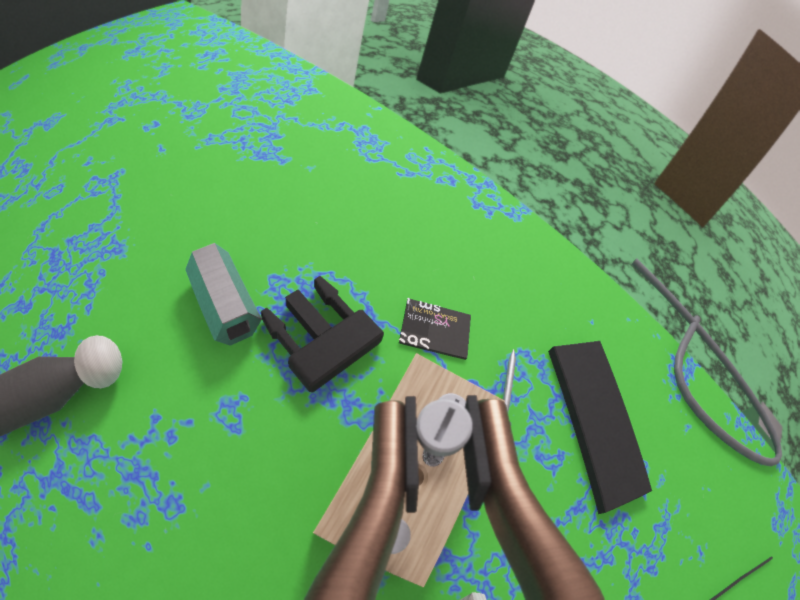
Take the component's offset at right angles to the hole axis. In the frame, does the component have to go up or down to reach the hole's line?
It has to go down in the frame.

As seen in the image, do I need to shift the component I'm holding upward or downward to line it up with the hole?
downward

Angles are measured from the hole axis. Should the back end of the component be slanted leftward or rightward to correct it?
It should be slanted rightward.
